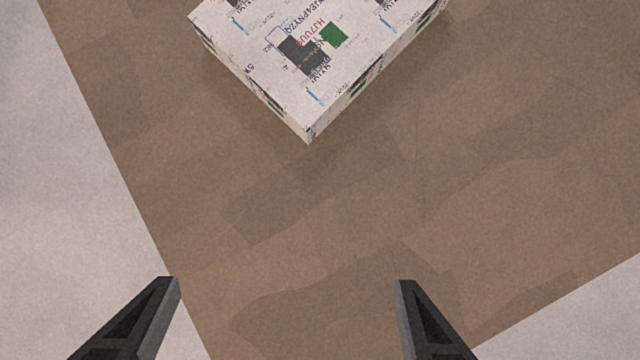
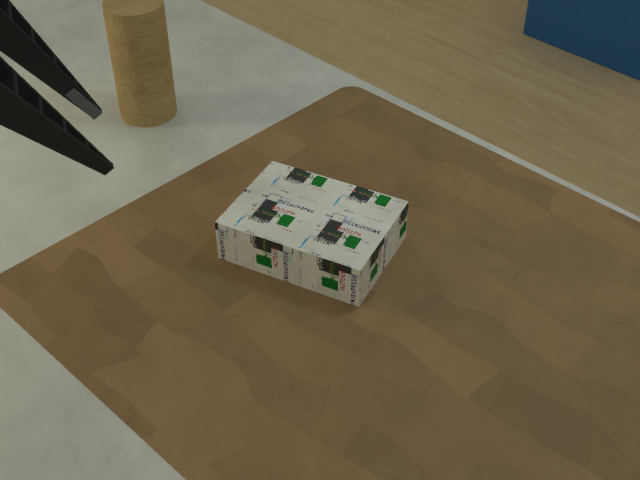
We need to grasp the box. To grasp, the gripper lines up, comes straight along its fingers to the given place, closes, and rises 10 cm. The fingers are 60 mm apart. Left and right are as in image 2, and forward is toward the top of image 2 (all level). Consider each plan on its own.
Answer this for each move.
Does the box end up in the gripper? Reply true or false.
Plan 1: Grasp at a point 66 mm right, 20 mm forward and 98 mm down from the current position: false
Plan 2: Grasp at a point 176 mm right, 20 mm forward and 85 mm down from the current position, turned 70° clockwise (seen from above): false
